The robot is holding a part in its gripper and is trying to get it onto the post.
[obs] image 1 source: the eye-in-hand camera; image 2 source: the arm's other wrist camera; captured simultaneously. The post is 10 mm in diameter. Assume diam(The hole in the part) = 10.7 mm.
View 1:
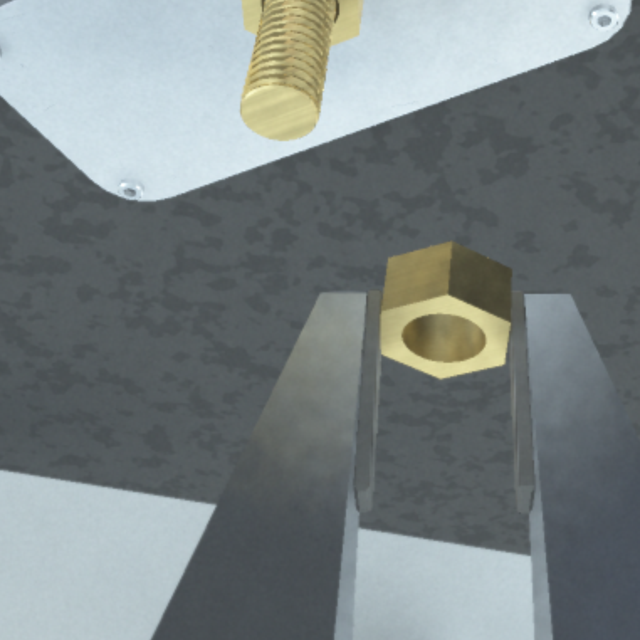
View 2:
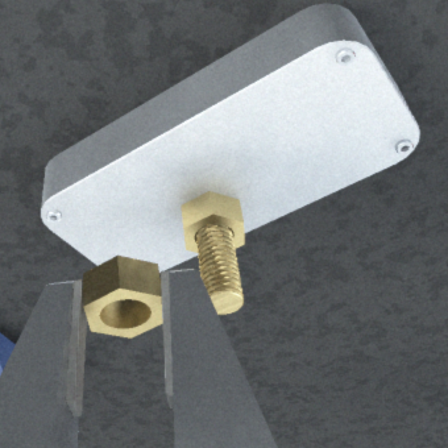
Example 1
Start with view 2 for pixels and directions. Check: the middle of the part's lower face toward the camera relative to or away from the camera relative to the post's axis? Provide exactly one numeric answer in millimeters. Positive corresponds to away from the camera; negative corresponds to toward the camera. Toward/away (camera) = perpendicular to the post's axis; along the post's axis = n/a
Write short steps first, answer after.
View 2: leading end at (123, 280), post at (224, 303)
View 1: leading end at (448, 283), post at (278, 115)
Let g be the gap along the axis, d the offset away from view 2's camera, and s the offset to the right in view 2
s ≈ -22.6 mm
In view 2 it looks -7.3 mm out along the axis: 0.84 g + 0.54 d + 0.04 s = -7.3
In view 1 it looks 17.7 mm out along the axis: 0.72 g - 0.69 d + 0.12 s = 17.7
Solving: g = 6.8 mm, d = -22.5 mm
Answer: -22.5

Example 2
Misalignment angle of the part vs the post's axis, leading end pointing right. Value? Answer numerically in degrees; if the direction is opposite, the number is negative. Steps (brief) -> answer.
Leading end at (123, 280)
10 mm back along its center line: (126, 320)
If it were straight, that would be at (123, 321)
The difference has a component of 2.3 px right
At about 4.86 px/mm, that's 2.3 / 4.86 = 0.5 mm
Its back end leans asin(0.5 / 10) = 3° that way, so its leading end points left
Answer: -3

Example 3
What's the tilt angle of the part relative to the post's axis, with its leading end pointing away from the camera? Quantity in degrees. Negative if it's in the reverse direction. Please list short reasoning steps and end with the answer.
Leading end at (123, 280)
10 mm back along its center line: (126, 320)
If it were straight, that would be at (123, 321)
The difference has a component of 0.0 px toward the camera
At about 2.74 px/mm, that's 0.0 / 2.74 = 0.0 mm
Its back end leans asin(0.0 / 10) = 0° that way
Answer: 0
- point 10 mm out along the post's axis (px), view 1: (266, 176)
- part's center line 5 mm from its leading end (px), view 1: (445, 315)
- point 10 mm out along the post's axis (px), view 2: (229, 340)
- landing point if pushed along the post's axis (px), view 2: (122, 254)
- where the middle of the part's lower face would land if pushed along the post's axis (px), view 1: (449, 241)
